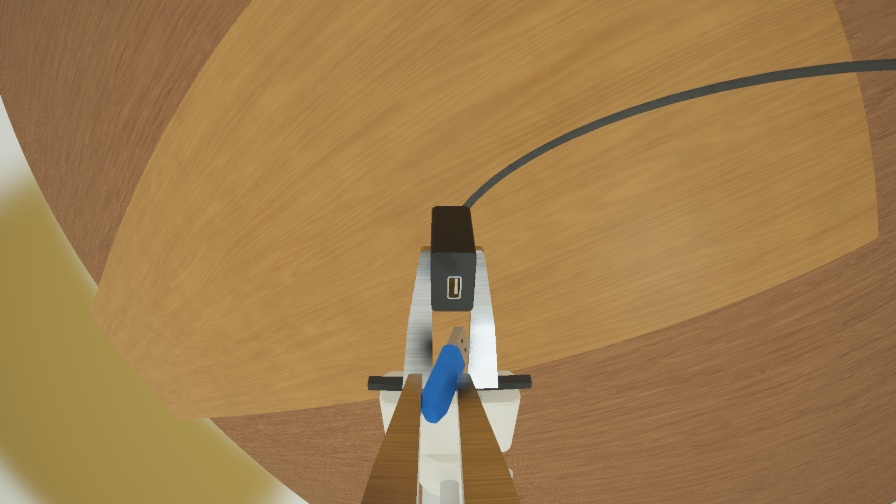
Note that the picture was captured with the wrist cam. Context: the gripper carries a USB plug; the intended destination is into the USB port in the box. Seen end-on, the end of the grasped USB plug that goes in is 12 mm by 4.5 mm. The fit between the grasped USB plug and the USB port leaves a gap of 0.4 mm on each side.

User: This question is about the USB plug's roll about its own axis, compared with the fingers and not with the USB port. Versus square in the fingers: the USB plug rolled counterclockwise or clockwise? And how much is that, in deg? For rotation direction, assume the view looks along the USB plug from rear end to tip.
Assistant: counterclockwise, 17 degrees
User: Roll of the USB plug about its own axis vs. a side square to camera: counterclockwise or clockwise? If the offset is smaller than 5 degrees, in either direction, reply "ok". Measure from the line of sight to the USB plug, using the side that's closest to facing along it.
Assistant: counterclockwise
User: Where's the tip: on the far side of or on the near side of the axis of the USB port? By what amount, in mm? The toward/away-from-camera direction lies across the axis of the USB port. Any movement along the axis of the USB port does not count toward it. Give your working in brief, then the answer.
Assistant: Tip at (462, 336), USB port at (454, 287)
Gap along the axis ≈ 29.0 mm
Pushed straight in, it lands at (459, 292)
Its miss has a component of 4.5 px to the far side
Scale that way ≈ 1.56 px/mm
Offset = 4.5 / 1.56 = 2.9 mm
Final answer: far side, 2.9 mm
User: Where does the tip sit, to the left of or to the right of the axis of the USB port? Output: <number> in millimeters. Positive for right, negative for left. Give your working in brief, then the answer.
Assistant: Tip at (462, 336), USB port at (454, 287)
Gap along the axis ≈ 29.0 mm
Pushed straight in, it lands at (459, 292)
Its miss has a component of 5.1 px right
Scale that way ≈ 2.08 px/mm
Offset = 5.1 / 2.08 = 2.5 mm
Final answer: 2.5
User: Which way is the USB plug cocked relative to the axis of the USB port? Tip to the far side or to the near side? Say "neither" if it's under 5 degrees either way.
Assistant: neither
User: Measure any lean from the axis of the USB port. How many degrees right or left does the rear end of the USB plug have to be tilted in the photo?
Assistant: 19° right.
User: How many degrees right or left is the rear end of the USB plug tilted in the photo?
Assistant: 19° left.
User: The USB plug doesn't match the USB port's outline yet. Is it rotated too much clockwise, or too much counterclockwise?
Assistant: It's rotated too much counterclockwise.
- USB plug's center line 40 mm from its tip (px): (431, 409)
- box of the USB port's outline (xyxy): [448, 277, 460, 297]
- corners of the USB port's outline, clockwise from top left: (449, 277), (460, 277), (459, 297), (448, 297)
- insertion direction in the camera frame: [-0.02, -0.58, 0.81]
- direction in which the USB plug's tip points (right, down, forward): [0.30, -0.52, 0.80]
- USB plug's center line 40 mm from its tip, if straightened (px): (467, 416)
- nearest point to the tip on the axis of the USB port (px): (456, 332)
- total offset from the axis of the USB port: 3.8 mm
